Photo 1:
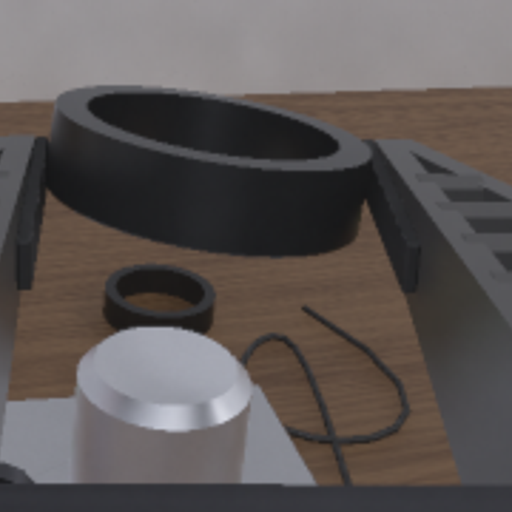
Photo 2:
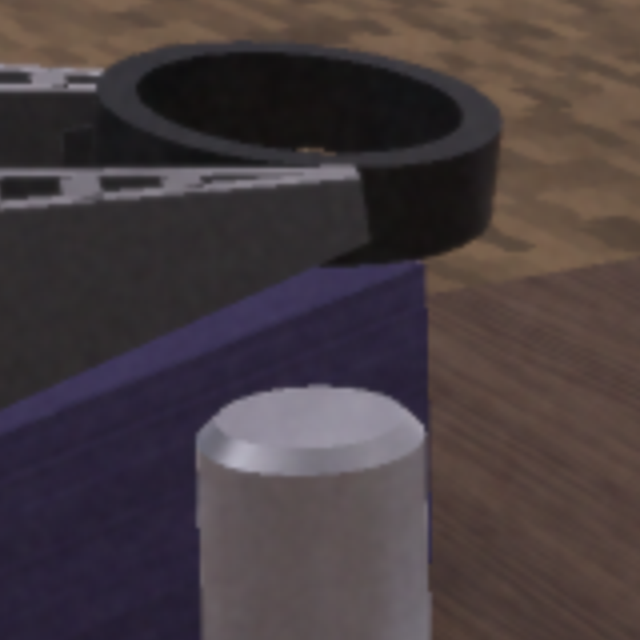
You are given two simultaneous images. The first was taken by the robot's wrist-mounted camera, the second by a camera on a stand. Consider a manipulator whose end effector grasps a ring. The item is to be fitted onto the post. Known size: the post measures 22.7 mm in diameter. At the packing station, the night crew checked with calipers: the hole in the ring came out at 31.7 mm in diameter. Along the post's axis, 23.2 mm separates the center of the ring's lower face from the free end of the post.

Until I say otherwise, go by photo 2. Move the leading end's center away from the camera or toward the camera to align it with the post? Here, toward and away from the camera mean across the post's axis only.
away
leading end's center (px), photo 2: (291, 197)
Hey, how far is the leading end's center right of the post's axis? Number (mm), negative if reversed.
-1.3
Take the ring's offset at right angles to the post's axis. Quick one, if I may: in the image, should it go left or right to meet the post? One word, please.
right
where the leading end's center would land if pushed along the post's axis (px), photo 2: (297, 425)
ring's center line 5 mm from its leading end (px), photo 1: (206, 161)
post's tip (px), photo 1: (165, 363)
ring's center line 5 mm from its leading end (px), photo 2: (295, 148)
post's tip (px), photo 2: (310, 416)
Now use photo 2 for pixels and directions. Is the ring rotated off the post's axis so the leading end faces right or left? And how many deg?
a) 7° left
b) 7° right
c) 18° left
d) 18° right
a
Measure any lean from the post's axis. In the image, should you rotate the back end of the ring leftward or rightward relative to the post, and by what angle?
Leftward, 7°
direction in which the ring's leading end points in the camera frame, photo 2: [-0.11, 0.96, 0.24]
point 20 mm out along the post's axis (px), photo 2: (304, 222)
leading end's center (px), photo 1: (200, 200)
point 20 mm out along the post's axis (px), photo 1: (179, 218)
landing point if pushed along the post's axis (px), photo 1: (183, 371)
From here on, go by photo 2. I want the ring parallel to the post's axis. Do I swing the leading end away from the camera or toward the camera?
toward
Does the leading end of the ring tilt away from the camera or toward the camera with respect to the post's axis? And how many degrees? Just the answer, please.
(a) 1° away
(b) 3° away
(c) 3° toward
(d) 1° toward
b
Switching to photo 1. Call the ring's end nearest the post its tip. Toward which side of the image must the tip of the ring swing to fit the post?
Right
